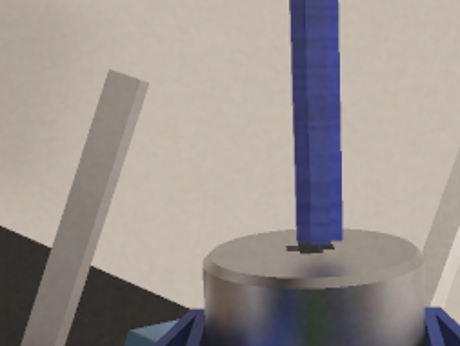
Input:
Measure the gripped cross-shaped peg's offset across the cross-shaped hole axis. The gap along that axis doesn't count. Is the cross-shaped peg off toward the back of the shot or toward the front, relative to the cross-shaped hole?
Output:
Toward the front
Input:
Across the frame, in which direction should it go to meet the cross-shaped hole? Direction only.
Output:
left
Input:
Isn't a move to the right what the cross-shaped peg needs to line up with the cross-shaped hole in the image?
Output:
No
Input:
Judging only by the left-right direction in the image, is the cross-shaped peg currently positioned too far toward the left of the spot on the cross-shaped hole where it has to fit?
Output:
No
